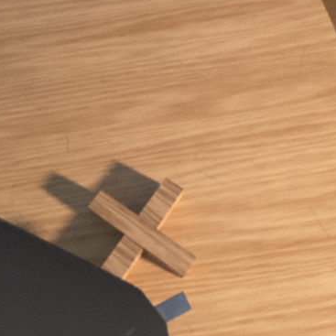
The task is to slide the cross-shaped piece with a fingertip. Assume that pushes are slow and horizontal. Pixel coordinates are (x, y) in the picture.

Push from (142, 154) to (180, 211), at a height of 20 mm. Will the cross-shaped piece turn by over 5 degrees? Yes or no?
Yes
